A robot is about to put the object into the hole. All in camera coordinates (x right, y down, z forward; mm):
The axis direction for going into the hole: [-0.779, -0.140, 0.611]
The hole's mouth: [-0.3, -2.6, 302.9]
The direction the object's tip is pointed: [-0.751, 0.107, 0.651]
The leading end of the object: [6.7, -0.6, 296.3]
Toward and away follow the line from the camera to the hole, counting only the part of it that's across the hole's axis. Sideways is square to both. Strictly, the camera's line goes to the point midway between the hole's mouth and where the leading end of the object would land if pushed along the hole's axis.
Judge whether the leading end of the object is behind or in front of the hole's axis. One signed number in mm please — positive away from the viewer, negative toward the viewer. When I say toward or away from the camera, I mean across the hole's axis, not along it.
-1
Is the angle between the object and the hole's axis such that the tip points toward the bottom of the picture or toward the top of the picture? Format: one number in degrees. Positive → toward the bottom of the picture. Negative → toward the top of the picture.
14
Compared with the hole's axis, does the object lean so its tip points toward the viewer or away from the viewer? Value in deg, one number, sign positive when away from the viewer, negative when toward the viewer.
4
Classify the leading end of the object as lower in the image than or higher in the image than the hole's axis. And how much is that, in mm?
1 mm lower
